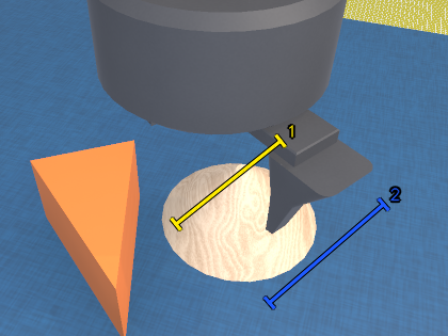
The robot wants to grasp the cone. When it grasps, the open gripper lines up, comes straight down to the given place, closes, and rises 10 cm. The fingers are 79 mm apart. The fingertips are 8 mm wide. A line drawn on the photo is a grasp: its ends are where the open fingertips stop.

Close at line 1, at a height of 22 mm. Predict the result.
It slips out of the fingers as they lift.
